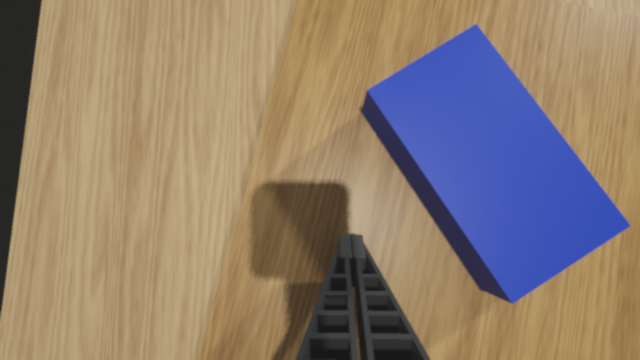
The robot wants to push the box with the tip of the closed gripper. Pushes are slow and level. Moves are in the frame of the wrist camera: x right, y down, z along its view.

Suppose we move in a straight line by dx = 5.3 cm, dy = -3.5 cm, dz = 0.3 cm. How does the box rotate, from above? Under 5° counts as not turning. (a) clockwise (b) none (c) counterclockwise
b

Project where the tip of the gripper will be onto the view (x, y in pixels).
[451, 179]

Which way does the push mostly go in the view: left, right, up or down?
right
